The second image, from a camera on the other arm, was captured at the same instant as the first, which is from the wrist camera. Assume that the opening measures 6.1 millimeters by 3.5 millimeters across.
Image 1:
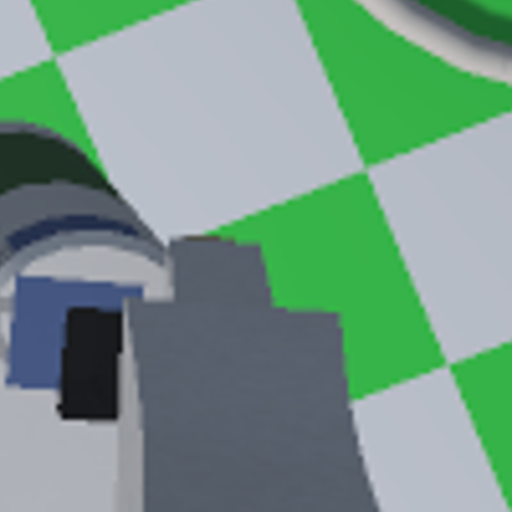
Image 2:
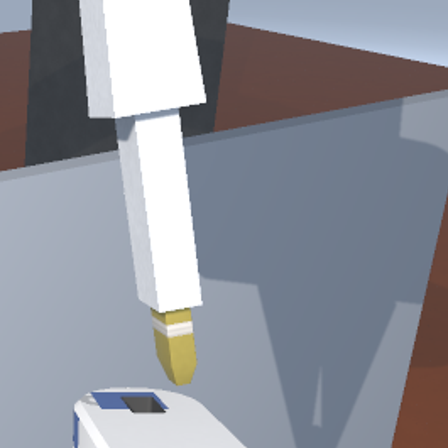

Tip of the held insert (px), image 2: [179, 381]
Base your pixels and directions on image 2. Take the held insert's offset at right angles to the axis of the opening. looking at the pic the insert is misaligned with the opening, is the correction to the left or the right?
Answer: to the left
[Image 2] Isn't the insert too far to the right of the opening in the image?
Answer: Yes
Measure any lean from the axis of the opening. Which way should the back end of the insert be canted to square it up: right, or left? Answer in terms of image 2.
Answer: It should be canted right.
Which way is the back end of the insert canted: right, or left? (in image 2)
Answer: It's canted left.
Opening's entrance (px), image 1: [94, 364]
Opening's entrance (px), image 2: [142, 404]
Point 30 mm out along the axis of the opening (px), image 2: [156, 112]
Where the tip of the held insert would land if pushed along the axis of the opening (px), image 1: [201, 272]
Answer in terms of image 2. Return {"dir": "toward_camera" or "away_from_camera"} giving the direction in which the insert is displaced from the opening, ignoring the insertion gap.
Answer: {"dir": "away_from_camera"}
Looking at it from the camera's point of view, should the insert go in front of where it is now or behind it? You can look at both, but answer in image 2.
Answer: front
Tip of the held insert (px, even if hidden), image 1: [205, 276]
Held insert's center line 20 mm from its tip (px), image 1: [218, 370]
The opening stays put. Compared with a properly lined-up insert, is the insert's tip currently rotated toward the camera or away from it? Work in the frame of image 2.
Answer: The tip is rotated 3° away from the camera.
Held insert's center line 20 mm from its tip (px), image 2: [156, 201]
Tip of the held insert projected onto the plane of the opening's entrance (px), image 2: [178, 389]
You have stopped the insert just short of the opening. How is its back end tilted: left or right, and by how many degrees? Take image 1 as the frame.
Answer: Left, 10°
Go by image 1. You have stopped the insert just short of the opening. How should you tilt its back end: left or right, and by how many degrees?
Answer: Right, 10°
